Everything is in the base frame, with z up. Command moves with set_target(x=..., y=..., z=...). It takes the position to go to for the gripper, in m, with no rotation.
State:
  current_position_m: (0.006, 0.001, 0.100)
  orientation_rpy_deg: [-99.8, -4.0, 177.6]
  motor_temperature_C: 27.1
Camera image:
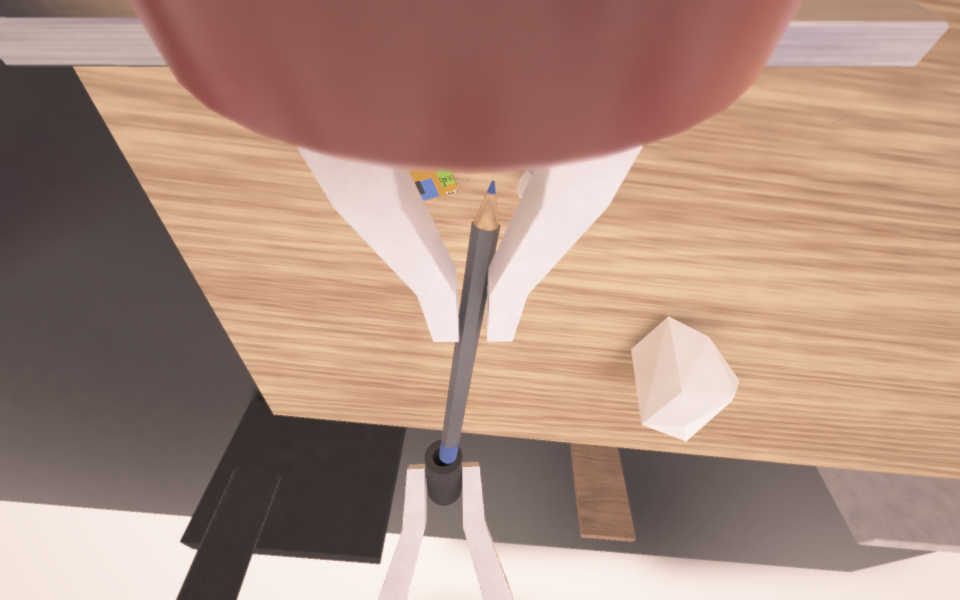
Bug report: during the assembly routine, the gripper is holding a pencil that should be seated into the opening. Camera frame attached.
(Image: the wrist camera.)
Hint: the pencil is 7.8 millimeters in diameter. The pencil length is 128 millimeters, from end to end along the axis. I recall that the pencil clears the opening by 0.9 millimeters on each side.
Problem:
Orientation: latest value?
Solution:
[-99.8, -4.0, 177.6]
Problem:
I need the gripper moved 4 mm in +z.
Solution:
set_target(x=0.006, y=0.001, z=0.104)
